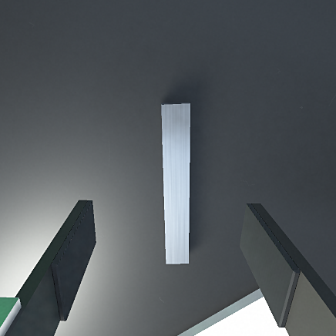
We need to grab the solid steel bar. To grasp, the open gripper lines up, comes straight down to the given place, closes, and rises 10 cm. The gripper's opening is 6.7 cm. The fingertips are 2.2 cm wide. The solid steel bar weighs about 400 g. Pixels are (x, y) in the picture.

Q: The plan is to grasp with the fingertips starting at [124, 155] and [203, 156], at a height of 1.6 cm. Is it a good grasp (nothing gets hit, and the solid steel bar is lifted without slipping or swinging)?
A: No
